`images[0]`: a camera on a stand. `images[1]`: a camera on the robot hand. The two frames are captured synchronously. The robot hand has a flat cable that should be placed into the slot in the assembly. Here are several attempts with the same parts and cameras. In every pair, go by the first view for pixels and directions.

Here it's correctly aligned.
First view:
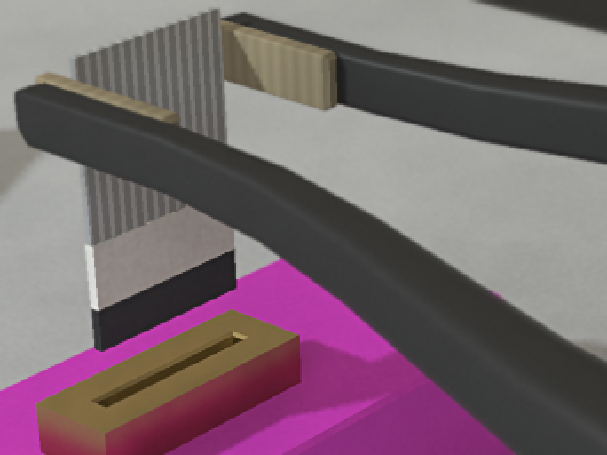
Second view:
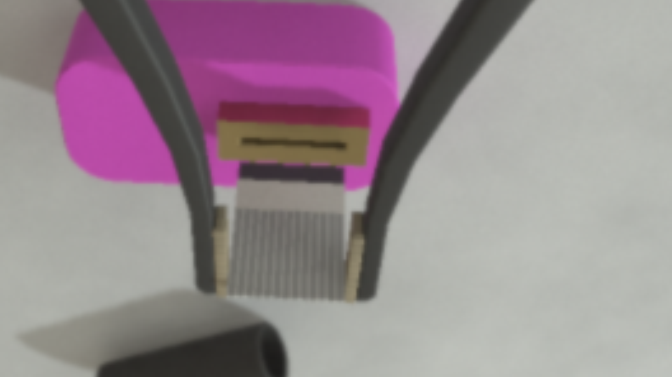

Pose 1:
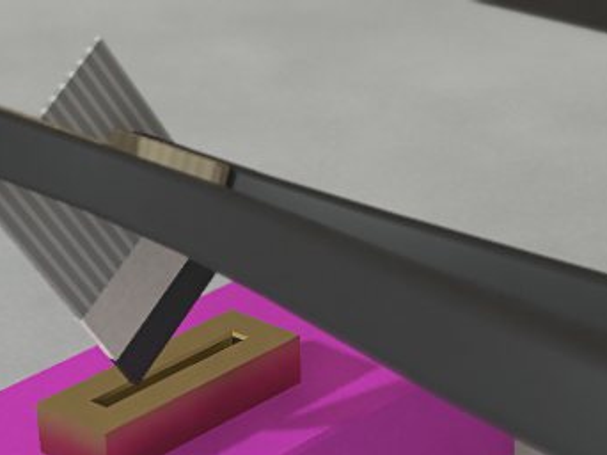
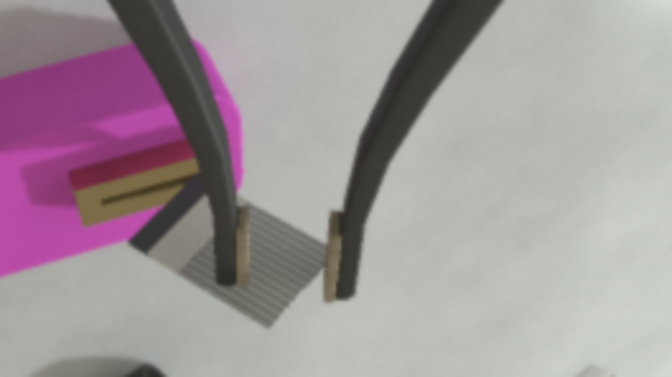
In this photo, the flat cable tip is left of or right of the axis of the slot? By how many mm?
Right, 2 mm
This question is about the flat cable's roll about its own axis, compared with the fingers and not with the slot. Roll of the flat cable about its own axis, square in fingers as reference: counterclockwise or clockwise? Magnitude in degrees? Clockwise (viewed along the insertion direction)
Counterclockwise, 3 degrees
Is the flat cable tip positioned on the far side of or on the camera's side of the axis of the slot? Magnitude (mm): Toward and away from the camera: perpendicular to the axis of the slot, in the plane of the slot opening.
Camera's side, 2 mm
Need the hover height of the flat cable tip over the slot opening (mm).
7 mm
